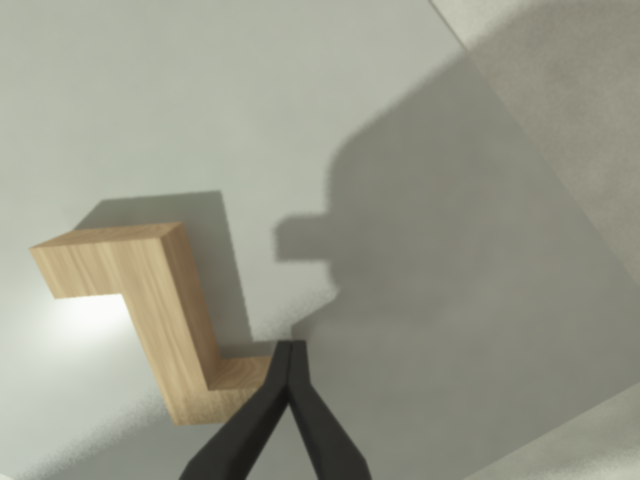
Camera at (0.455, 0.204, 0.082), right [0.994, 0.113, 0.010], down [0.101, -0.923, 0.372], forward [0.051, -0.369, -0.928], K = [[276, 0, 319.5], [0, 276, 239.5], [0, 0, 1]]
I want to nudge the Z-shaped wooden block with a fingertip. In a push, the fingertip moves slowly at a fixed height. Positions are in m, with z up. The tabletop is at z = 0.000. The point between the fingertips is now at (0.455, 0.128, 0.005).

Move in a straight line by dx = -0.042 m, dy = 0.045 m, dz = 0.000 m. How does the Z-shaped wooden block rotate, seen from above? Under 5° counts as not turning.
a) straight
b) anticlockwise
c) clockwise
b

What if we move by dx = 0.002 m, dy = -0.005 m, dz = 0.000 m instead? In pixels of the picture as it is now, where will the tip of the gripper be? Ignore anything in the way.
(298, 362)

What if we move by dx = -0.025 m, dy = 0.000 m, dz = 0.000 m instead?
(221, 346)

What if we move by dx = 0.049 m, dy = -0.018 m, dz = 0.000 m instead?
(412, 397)

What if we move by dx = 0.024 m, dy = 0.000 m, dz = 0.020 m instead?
(367, 408)
